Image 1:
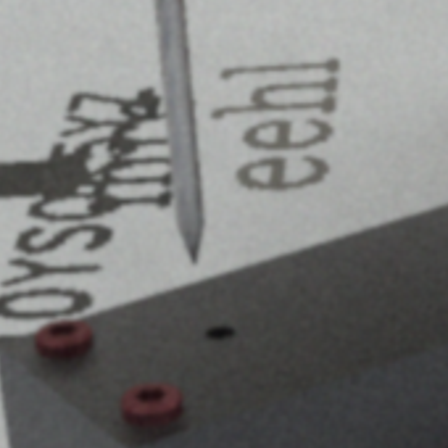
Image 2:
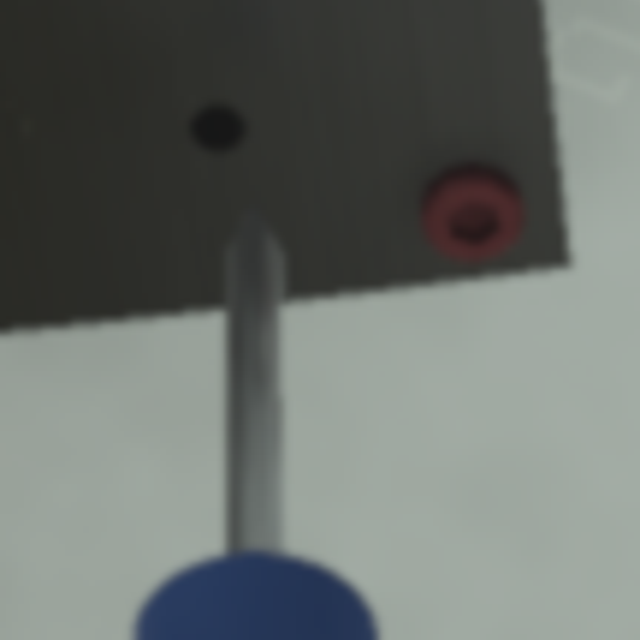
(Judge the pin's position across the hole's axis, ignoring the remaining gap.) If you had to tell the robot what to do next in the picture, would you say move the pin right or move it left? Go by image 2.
I'd say move it left.
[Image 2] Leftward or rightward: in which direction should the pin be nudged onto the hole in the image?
Leftward
